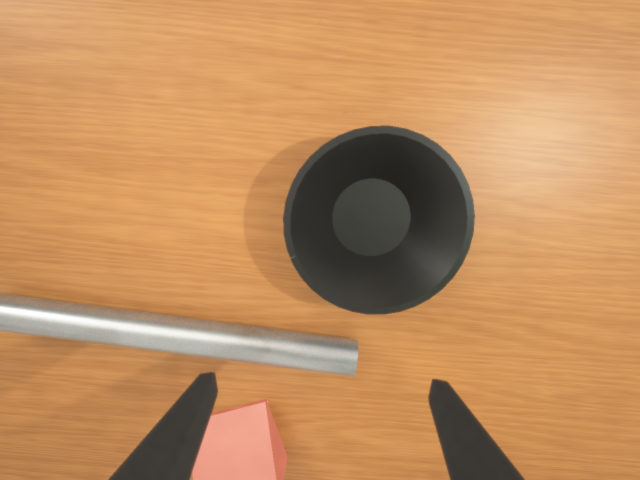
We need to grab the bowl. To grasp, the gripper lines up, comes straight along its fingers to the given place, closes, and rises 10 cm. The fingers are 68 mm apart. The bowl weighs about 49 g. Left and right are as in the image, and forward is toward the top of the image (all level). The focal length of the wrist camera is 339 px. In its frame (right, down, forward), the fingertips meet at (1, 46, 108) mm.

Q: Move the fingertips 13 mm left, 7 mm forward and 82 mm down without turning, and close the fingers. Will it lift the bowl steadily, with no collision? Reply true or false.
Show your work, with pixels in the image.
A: Open fingertips: (240, 280) and (363, 283)
Their height above the table: 13 mm
Way in: a finger hits the bowl at (365, 310).
Answer: false
